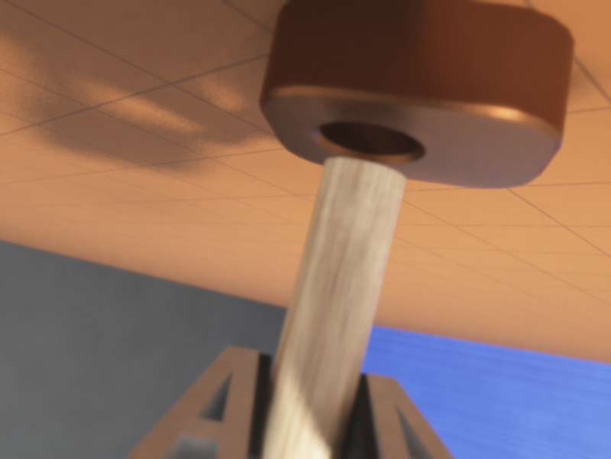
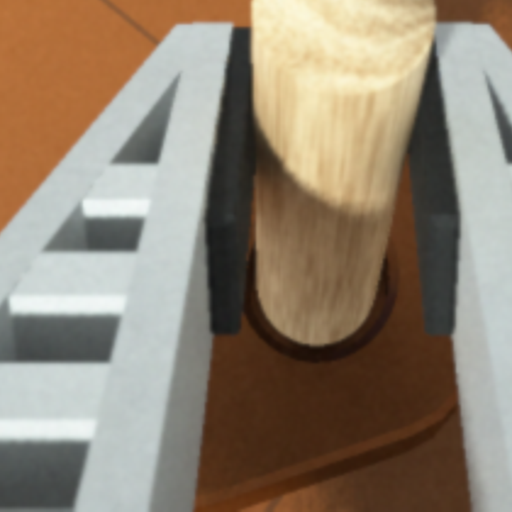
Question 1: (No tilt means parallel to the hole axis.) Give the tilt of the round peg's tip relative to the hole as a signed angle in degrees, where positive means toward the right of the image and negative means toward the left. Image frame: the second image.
-3°

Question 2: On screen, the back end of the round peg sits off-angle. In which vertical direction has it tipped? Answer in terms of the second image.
Up

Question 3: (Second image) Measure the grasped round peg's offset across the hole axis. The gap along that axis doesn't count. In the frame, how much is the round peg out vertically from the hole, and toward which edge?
1.9 mm, toward the bottom edge

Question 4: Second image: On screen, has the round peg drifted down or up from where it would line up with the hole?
Down
